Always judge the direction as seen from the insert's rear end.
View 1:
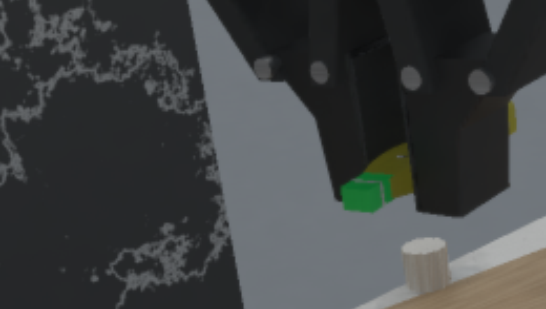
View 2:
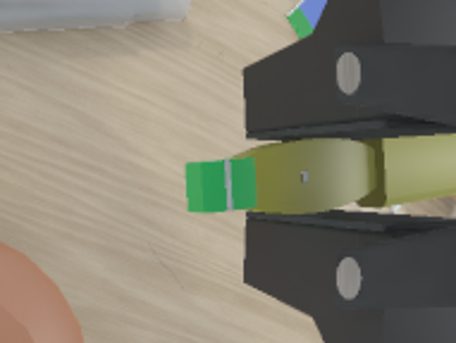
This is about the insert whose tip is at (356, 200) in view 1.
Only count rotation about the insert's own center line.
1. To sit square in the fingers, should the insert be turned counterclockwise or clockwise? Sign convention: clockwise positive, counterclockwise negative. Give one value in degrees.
0

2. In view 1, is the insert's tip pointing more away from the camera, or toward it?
Toward
